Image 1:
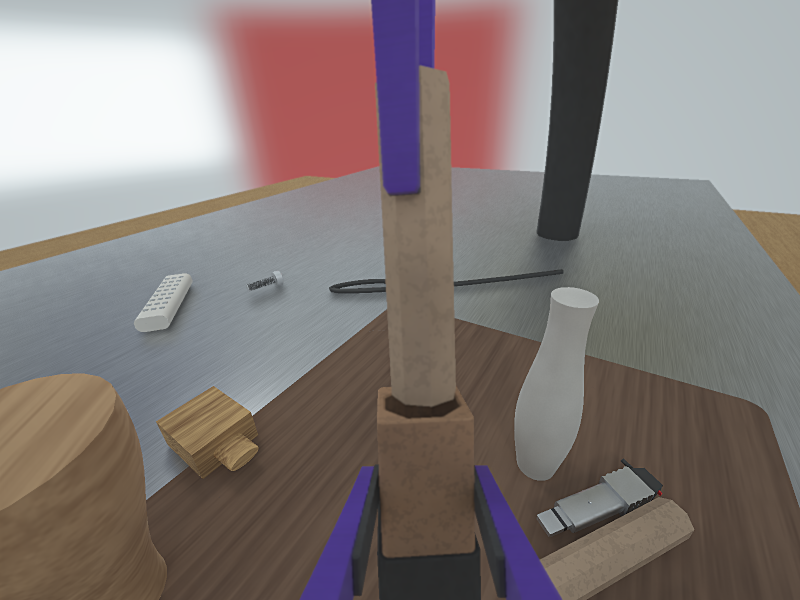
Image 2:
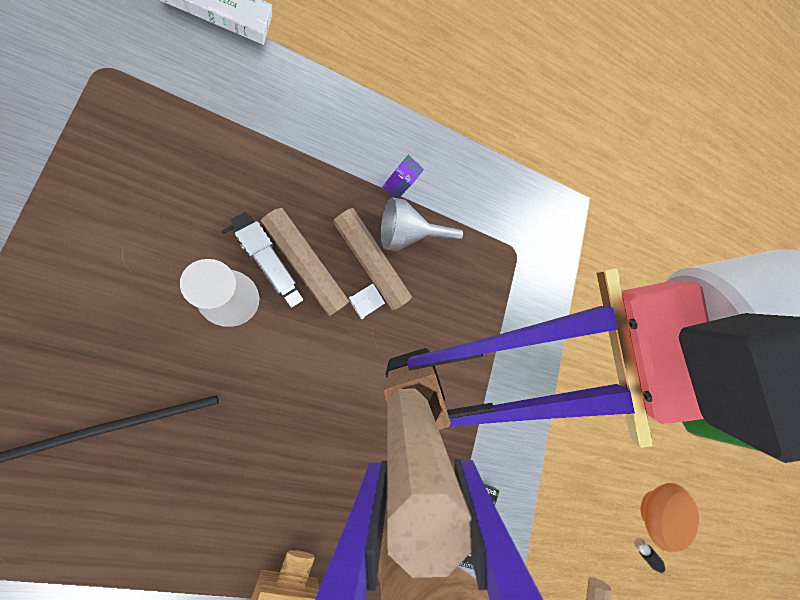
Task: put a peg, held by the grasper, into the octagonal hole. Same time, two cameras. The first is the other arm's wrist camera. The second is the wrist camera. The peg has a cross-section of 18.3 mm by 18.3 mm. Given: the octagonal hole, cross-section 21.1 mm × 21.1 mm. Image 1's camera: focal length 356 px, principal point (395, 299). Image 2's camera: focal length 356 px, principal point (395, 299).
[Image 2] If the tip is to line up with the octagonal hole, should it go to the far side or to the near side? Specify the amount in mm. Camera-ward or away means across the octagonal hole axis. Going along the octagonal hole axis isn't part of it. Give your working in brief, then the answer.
Image 2: tip at (407, 408), octagonal hole at (417, 408)
Image 1: tip at (424, 391), octagonal hole at (421, 400)
Let g be the gap along the axis, d the offset away from image 2's camera, and s the offset to the right in image 2
s ≈ -4.5 mm
In image 2 it looks -0.1 mm out along the axis: 0.31 g + 0.95 d + 0.04 s = -0.1
In image 1 it looks 2.8 mm out along the axis: 0.92 g + 0.06 d - 0.39 s = 2.8
Solving: g = 1.2 mm, d = -0.3 mm
=> 0.3 mm to the far side
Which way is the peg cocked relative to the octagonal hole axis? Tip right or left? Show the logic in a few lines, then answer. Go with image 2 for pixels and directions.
Tip at (407, 408)
50 mm back along its center line: (416, 459)
If it were straight, that would be at (407, 459)
The difference has a component of 8.4 px right
At about 3.14 px/mm, that's 8.4 / 3.14 = 2.7 mm
Its tail end leans asin(2.7 / 50) = 3° that way, so its tip points left
=> Left
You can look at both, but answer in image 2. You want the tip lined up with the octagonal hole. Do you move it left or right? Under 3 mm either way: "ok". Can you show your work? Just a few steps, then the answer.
Tip at (407, 408), octagonal hole at (417, 408)
Gap along the axis ≈ 1.1 mm
Pushed straight in, it lands at (407, 407)
Its miss has a component of 9.7 px left
Scale that way ≈ 2.17 px/mm
Offset = 9.7 / 2.17 = 4.5 mm
=> Right
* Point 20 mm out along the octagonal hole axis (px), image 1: (419, 333)
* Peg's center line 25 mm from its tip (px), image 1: (421, 310)
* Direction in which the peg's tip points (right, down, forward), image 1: [0.05, 0.98, 0.17]
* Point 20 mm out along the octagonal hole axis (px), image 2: (418, 424)
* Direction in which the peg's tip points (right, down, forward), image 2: [-0.02, -0.02, 1.00]
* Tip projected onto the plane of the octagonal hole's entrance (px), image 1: (424, 394)
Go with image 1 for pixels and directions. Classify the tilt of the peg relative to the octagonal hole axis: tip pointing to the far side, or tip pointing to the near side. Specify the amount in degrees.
3 degrees to the far side
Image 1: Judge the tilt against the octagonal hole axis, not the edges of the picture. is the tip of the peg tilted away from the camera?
yes
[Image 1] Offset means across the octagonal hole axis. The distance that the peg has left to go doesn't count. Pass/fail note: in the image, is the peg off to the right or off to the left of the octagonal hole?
Off to the right
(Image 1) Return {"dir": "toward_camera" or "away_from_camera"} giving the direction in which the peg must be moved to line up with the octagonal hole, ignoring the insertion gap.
{"dir": "toward_camera"}
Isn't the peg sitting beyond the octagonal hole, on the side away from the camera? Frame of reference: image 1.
Yes
